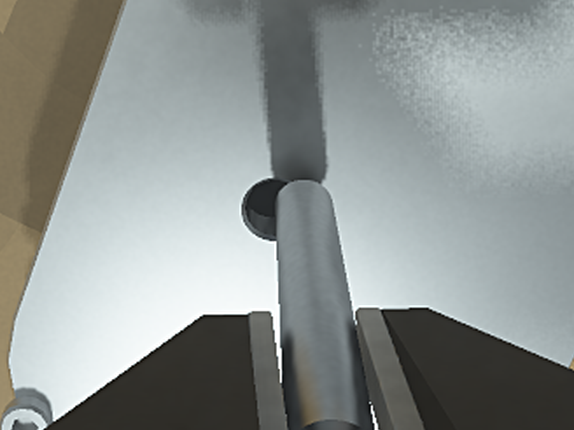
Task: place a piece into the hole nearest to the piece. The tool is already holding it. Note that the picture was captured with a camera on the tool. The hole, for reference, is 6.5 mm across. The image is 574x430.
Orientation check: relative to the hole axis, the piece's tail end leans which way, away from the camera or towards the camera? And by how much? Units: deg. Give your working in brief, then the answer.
Tip at [303, 203]
30 mm back along its center line: [324, 391]
If it were straight, that would be at [348, 372]
The difference has a component of 14.5 px away from the camera
At about 12.65 px/mm, that's 14.5 / 12.65 = 1.1 mm
Its tail end leans asin(1.1 / 30) = 2° that way, so its tip points towards the camera
So: 2 deg away
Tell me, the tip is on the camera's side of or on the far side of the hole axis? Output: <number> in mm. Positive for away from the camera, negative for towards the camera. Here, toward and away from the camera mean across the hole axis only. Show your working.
Tip at [303, 203], hole at [275, 209]
Gap along the axis ≈ 2.8 mm
Pushed straight in, it lands at [300, 193]
Its miss has a component of 11.0 px towards the camera
Scale that way ≈ 8.65 px/mm
Offset = 11.0 / 8.65 = 1.3 mm
So: -1.3
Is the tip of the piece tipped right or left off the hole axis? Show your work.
Tip at [303, 203]
30 mm back along its center line: [324, 391]
If it were straight, that would be at [348, 372]
The difference has a component of 27.3 px left
At about 14.1 px/mm, that's 27.3 / 14.1 = 1.9 mm
Its tail end leans asin(1.9 / 30) = 4° that way, so its tip points right
So: right
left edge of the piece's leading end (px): [282, 207]
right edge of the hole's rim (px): [304, 203]
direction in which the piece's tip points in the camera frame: [0.07, -0.24, 0.97]
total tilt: 4 deg
